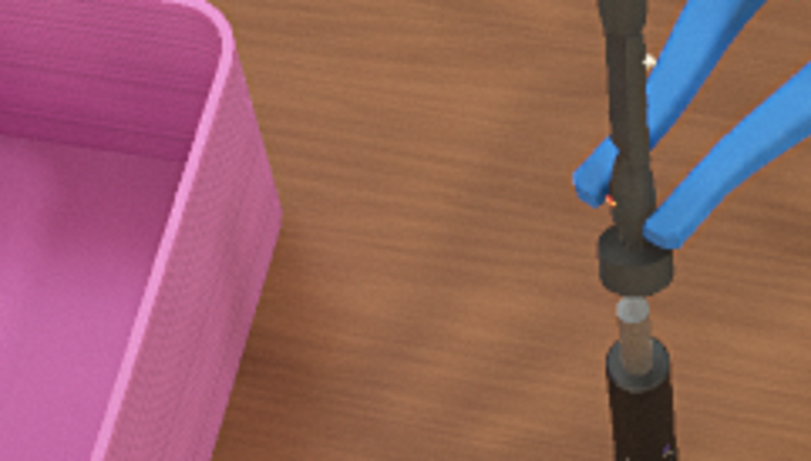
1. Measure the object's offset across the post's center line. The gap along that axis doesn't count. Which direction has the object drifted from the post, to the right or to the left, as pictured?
It has drifted to the right.
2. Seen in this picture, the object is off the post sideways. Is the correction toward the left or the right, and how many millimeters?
Toward the left, 1.4 mm
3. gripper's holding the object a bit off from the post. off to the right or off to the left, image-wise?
to the right
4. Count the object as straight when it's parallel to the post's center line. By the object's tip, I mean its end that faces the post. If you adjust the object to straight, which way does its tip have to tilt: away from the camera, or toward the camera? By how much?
Away from the camera, 21 degrees
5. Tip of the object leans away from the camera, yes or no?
No
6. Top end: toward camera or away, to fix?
toward
